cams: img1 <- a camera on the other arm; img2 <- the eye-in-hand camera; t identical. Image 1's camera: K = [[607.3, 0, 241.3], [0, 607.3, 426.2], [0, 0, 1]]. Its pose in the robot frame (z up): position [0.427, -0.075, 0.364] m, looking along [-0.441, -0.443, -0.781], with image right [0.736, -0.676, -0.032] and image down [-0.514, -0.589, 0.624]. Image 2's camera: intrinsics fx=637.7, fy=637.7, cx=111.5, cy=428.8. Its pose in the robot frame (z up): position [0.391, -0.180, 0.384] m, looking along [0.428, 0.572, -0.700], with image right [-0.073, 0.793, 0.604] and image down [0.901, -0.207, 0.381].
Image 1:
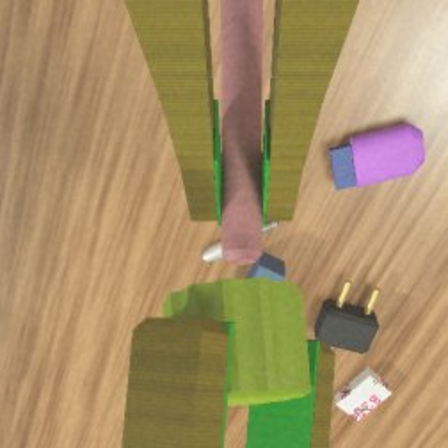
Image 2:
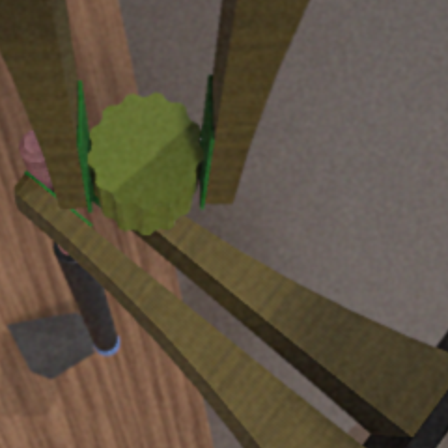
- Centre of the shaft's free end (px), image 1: (241, 261)
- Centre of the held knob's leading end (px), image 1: (232, 298)
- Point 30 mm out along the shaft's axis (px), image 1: (241, 429)
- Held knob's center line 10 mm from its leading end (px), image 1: (238, 372)
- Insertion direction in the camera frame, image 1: [0.00, -1.00, -0.04]
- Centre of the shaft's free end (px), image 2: (35, 142)
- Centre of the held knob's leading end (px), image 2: (145, 183)
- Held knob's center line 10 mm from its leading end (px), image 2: (145, 160)
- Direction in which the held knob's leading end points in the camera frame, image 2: [0.06, 0.01, 1.00]
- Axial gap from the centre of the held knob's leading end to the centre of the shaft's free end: 11.2 mm
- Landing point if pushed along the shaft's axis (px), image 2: (147, 212)
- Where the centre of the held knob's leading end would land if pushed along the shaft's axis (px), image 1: (232, 213)
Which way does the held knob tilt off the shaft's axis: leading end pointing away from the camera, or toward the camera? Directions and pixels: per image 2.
Away
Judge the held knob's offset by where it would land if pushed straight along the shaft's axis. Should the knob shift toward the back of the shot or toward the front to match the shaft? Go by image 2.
Toward the back
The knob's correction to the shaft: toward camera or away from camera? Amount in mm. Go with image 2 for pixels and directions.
Away from camera, 20.6 mm.
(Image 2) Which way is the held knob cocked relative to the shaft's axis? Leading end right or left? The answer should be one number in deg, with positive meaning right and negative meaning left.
-0.1
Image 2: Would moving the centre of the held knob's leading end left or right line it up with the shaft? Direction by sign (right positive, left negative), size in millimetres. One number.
-18.9
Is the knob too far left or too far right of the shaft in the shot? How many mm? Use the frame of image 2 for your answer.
Right, 18.9 mm
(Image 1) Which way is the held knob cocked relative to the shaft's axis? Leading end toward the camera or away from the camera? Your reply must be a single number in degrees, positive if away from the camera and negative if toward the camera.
+5.6
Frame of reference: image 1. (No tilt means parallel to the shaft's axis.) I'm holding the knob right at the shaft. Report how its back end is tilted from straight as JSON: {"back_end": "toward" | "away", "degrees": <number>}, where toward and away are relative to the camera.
{"back_end": "toward", "degrees": 5.6}
